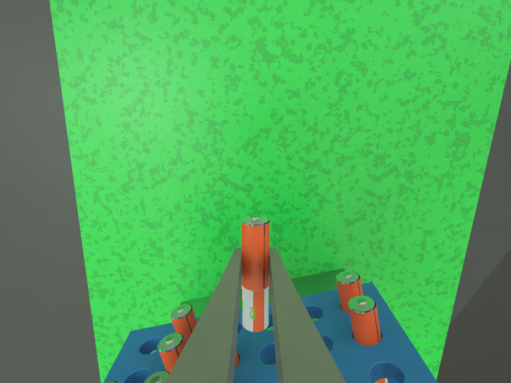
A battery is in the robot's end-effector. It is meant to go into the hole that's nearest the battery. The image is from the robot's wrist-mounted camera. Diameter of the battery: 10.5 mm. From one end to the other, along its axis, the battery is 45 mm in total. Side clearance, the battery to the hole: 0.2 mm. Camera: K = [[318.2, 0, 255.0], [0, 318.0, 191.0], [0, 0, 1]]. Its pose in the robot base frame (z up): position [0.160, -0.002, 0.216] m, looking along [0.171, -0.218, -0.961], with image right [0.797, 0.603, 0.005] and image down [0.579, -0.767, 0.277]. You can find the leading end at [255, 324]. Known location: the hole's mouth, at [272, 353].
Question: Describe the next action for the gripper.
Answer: Swing the battery's rear end 13° left, pivoting on its leading end. Shift the battery 3.6 mm right and 1.9 mm closer to the camera. Then push it straight in.
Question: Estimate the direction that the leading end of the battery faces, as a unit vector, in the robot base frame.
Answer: [0.60, -0.80, 0.04]
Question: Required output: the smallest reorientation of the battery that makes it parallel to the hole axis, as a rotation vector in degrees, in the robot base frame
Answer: [2, 2, 13]
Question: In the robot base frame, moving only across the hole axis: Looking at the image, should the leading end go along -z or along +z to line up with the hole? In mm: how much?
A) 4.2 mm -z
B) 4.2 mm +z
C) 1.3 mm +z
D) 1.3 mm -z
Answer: C
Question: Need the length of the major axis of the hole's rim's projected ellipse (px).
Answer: 27
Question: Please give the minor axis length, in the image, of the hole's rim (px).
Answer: 20
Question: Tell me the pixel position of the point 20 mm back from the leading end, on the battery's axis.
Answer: [255, 278]
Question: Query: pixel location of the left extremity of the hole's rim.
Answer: [259, 357]
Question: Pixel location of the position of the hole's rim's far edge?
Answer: [269, 343]
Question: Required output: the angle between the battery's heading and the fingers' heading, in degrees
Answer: 90
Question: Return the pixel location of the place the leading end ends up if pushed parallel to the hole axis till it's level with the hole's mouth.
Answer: [263, 352]
